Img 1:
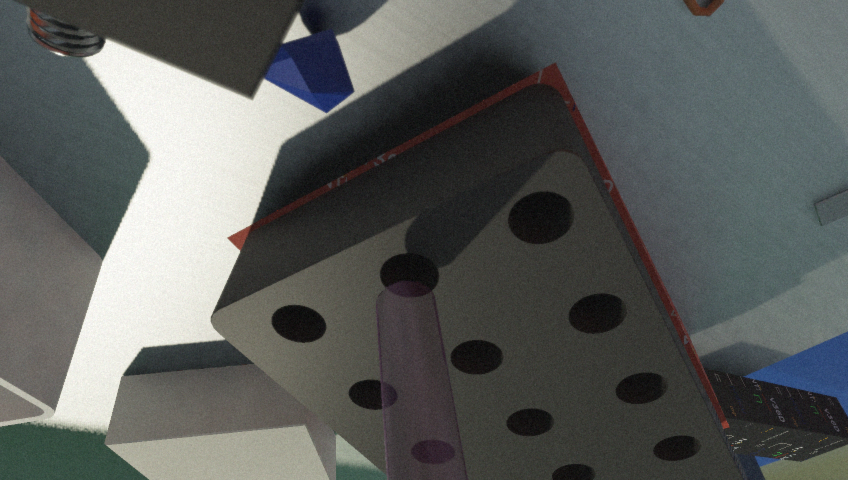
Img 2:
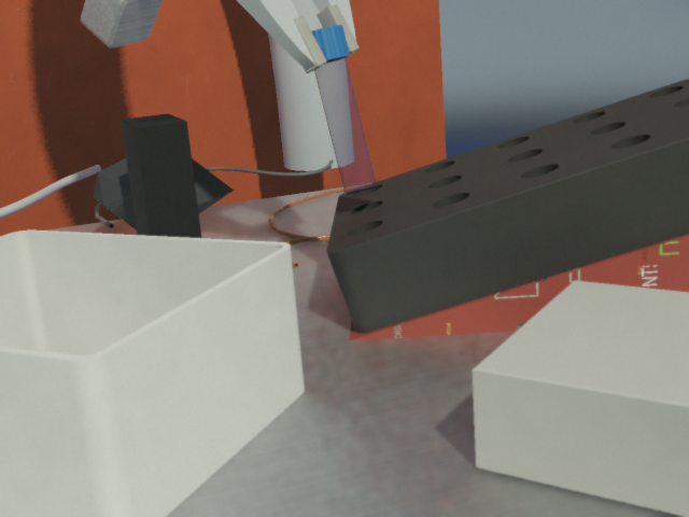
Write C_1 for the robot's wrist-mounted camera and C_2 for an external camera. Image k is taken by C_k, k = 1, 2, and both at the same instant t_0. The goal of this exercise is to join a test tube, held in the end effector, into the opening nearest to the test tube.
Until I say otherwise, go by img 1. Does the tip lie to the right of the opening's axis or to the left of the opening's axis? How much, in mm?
0.5 mm left
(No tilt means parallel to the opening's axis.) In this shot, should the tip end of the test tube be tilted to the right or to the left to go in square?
It should be tilted to the right.
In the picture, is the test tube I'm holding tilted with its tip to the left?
Yes
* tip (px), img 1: (405, 300)
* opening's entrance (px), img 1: (409, 276)
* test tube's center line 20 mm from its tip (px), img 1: (413, 364)
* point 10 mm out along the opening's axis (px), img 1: (407, 303)
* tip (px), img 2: (361, 190)
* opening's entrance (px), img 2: (366, 207)
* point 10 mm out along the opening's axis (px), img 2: (359, 186)
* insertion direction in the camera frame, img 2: [0.33, 0.91, 0.25]
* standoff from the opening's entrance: 8.3 mm
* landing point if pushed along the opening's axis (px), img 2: (367, 207)
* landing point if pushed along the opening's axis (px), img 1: (407, 277)
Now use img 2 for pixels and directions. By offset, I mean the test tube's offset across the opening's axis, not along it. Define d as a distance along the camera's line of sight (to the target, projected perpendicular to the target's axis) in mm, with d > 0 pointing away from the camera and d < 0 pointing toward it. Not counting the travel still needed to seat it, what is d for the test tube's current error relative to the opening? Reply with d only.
-0.9
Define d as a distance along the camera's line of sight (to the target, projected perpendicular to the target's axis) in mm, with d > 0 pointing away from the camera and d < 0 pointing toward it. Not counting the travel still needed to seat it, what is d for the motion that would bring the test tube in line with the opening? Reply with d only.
0.9
